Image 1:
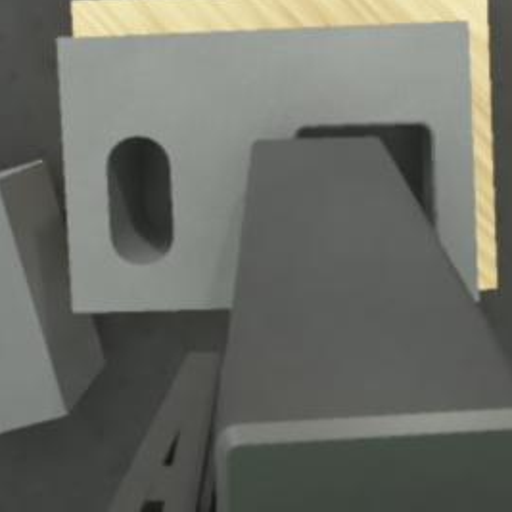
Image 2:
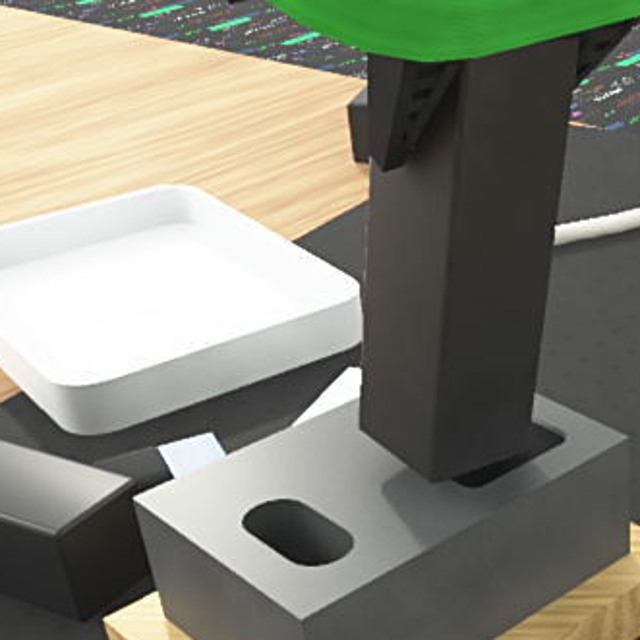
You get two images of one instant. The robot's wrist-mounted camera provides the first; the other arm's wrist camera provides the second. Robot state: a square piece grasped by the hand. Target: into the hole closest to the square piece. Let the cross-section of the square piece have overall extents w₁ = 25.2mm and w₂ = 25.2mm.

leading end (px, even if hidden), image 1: [317, 200]
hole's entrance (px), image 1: [365, 193]
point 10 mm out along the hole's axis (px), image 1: [365, 206]
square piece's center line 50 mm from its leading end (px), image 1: [342, 341]
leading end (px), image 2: [443, 441]
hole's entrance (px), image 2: [478, 439]
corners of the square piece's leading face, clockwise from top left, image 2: [361, 430], [452, 402], [524, 452], [432, 484]
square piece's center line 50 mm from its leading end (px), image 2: [463, 203]
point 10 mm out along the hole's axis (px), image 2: [475, 396]
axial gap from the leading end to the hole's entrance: 4 mm
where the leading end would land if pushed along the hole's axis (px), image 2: [444, 456]
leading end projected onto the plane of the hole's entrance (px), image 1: [318, 195]

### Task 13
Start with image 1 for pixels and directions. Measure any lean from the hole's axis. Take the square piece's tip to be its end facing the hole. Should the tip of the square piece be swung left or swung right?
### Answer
It should be swung right.

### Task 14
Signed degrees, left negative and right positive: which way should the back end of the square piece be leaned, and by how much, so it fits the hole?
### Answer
-7°

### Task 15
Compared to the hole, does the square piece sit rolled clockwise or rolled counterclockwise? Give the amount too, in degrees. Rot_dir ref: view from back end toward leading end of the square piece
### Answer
clockwise, 2°

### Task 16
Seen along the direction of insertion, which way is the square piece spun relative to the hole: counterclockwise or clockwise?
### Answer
It's spun clockwise.
